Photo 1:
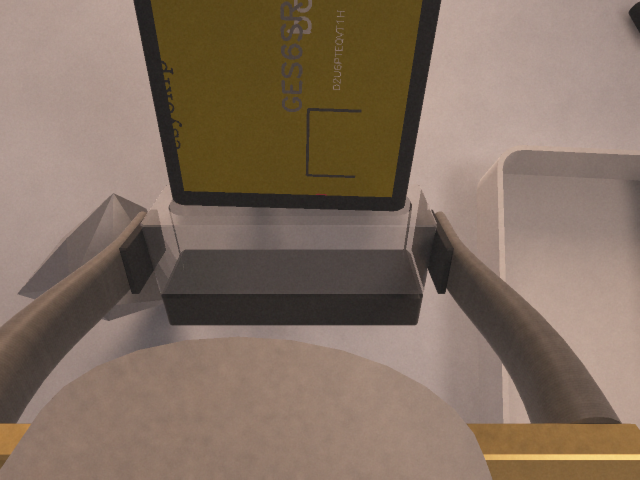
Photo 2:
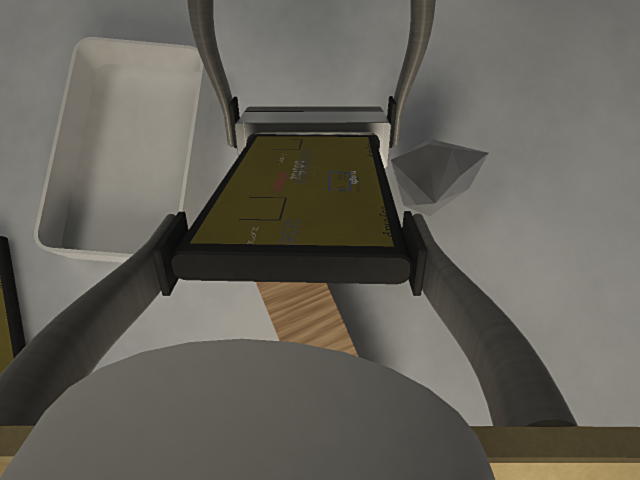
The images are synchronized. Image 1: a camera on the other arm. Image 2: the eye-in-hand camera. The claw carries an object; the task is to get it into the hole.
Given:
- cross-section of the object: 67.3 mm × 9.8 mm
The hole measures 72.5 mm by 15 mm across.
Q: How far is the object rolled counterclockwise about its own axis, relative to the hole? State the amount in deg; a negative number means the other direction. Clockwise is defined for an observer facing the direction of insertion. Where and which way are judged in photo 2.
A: 0
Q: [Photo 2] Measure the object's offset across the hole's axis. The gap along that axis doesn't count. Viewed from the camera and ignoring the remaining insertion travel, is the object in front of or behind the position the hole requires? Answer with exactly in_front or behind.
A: in_front
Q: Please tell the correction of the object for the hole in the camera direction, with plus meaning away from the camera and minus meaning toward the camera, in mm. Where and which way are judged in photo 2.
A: +2.2 mm
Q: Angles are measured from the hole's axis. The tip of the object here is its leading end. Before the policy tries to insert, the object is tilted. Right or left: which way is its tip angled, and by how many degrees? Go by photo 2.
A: Right, 2 degrees
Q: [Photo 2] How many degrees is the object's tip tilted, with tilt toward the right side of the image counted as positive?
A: 2°
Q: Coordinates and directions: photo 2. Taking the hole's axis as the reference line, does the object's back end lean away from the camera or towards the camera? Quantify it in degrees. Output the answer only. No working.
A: Towards, 1°
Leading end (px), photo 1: [289, 200]
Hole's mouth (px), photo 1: [290, 202]
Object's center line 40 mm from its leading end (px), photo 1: [288, 54]
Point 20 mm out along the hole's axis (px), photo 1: [287, 138]
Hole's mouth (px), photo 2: [313, 146]
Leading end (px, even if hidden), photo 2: [313, 143]
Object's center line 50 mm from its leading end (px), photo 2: [307, 175]
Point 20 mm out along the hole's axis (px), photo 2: [312, 158]
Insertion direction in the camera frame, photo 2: [0.01, -0.50, 0.86]
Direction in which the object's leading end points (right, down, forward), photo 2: [0.04, -0.49, 0.87]
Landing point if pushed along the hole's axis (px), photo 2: [313, 142]
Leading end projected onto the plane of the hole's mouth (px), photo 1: [289, 206]
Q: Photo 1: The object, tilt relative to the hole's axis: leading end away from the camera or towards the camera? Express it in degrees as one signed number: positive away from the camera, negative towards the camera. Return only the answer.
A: +1
